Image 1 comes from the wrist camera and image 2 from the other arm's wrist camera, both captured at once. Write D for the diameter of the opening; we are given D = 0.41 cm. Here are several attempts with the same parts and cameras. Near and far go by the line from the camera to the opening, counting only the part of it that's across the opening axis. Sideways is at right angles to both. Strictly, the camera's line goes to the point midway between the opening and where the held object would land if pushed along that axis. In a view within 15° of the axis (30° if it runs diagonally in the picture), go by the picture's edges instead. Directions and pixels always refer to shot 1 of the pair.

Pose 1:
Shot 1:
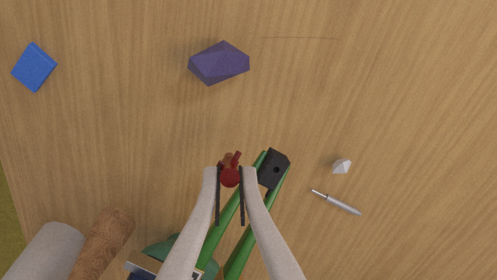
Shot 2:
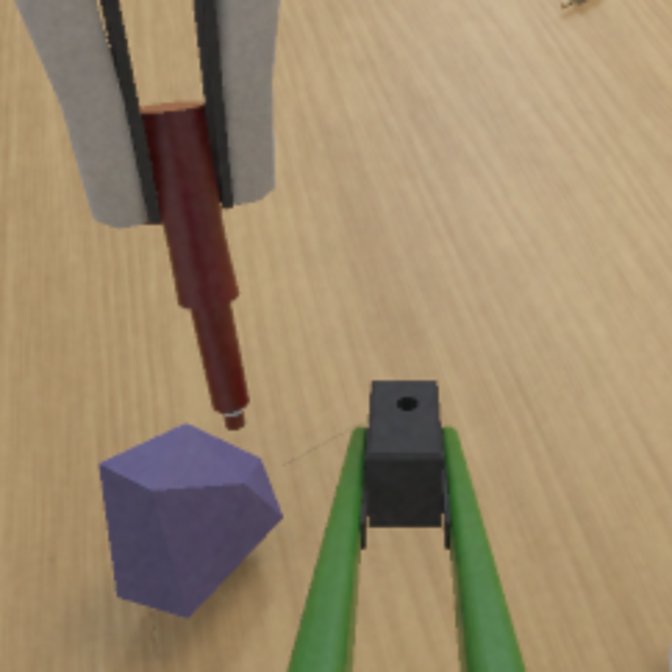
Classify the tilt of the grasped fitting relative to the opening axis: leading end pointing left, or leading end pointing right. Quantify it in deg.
left, 1 degree

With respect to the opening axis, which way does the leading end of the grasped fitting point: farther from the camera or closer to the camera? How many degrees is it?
farther, 5 degrees

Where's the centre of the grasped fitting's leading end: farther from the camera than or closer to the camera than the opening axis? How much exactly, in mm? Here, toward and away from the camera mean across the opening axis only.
closer, 15 mm

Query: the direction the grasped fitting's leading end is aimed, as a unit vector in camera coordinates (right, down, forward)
[0.00, -0.15, 0.99]

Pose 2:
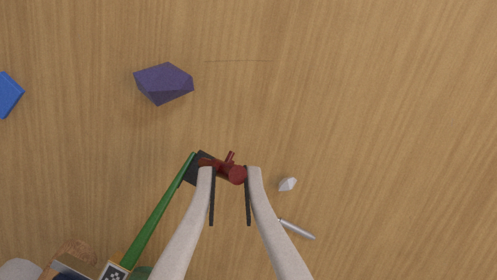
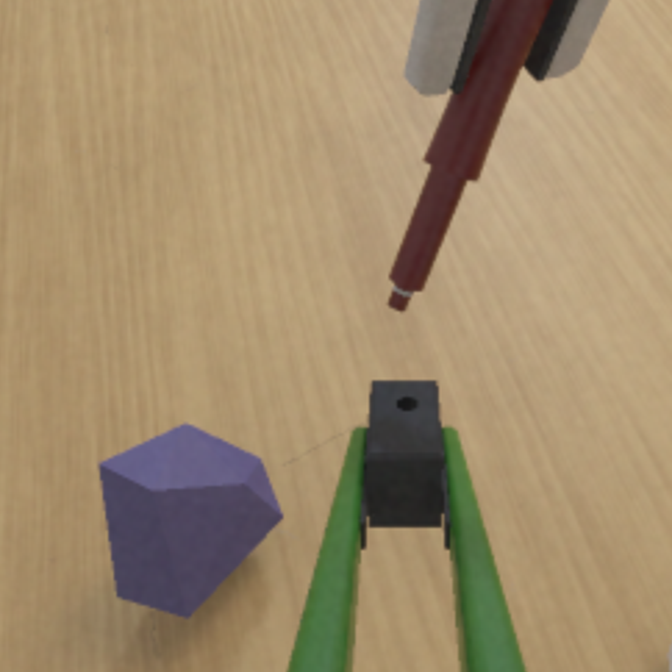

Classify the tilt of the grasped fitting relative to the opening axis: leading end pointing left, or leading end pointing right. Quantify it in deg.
left, 24 degrees

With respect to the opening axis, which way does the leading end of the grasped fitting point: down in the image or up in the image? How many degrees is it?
up, 1 degree

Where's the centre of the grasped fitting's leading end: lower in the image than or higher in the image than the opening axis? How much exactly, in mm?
higher, 6 mm

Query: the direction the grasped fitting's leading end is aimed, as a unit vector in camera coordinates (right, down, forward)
[-0.40, -0.06, 0.92]

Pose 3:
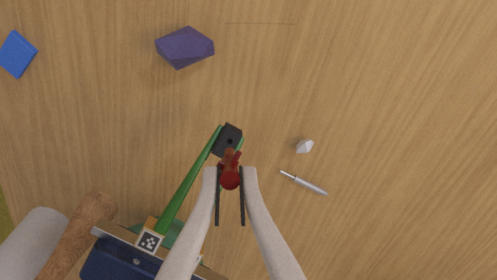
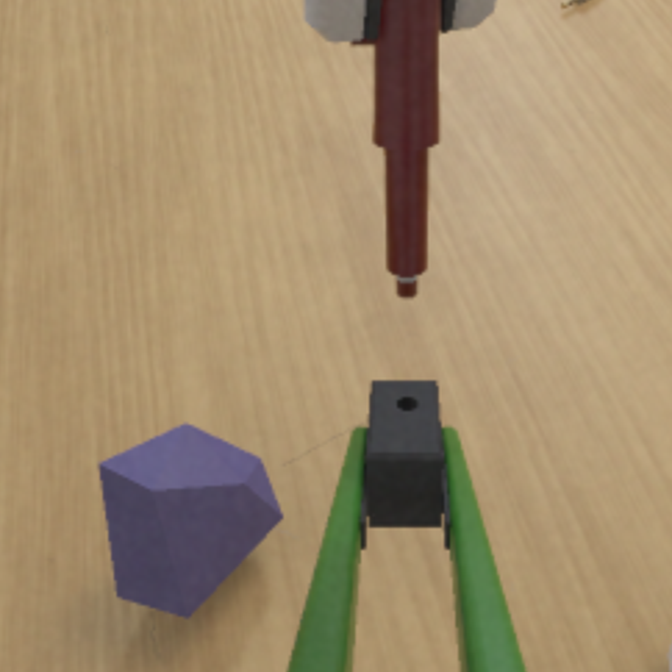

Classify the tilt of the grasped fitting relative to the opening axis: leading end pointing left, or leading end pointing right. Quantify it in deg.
0 degrees

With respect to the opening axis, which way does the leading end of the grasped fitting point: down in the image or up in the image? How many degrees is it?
0 degrees

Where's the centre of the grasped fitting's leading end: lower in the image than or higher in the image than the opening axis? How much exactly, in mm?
0 mm

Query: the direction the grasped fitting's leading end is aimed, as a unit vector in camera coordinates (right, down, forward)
[0.01, -0.24, 0.97]

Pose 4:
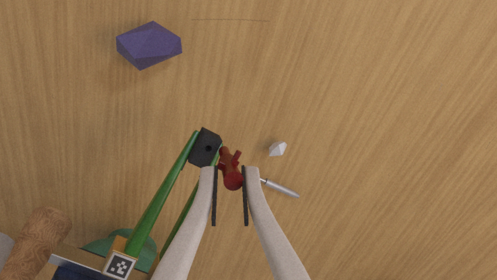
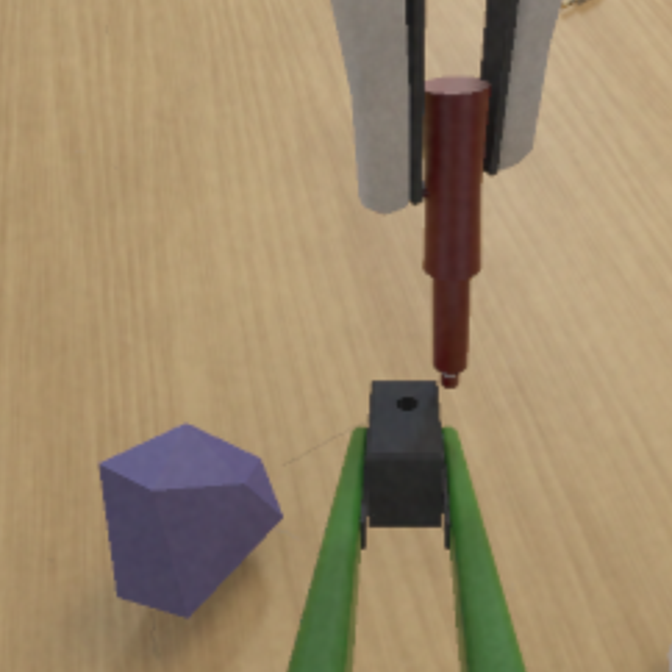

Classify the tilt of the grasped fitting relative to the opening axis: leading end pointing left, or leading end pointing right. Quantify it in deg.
right, 3 degrees

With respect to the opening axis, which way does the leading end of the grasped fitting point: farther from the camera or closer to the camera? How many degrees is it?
closer, 1 degree

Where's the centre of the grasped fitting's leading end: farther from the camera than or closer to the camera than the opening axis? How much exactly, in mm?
farther, 4 mm

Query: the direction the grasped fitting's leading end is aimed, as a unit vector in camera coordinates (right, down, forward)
[-0.10, -0.26, 0.96]

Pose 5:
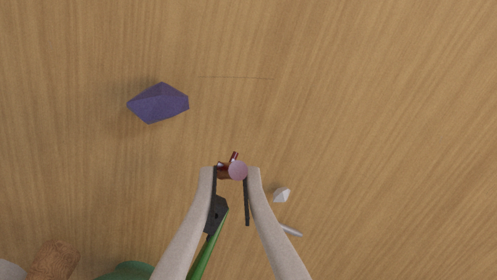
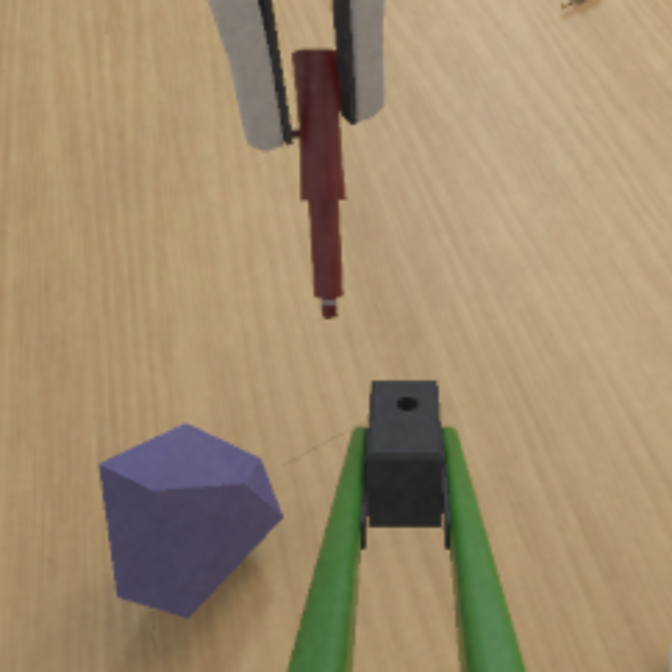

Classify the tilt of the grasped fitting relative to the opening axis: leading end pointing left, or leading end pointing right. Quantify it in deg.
left, 12 degrees

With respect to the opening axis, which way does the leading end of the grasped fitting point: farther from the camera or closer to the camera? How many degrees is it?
farther, 16 degrees

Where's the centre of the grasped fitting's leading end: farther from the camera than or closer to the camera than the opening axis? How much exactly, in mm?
closer, 31 mm

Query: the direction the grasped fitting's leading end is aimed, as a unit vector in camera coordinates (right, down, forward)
[-0.27, 0.09, 0.96]

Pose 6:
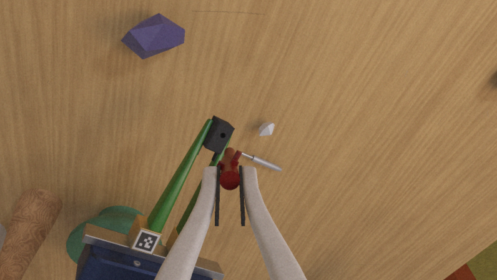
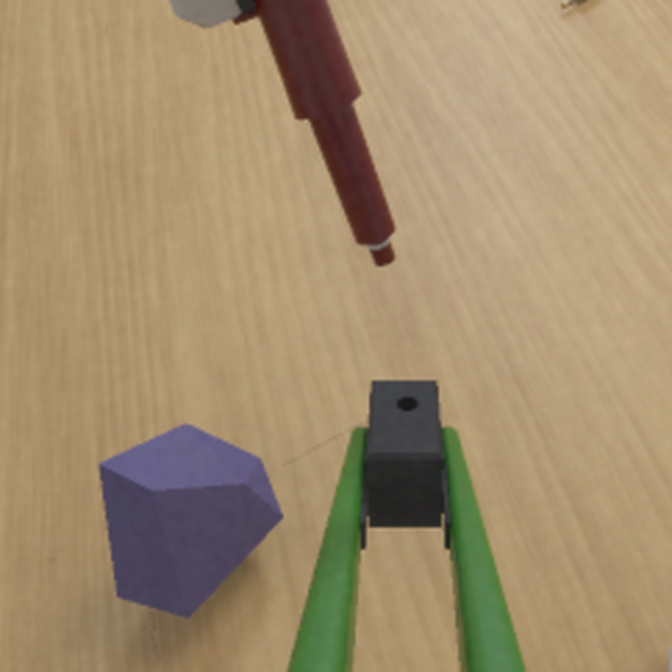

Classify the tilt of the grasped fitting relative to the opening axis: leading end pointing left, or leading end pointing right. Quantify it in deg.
right, 16 degrees

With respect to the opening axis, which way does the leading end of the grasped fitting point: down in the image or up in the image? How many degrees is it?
down, 5 degrees

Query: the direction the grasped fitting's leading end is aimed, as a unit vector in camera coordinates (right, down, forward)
[0.01, -0.24, 0.97]
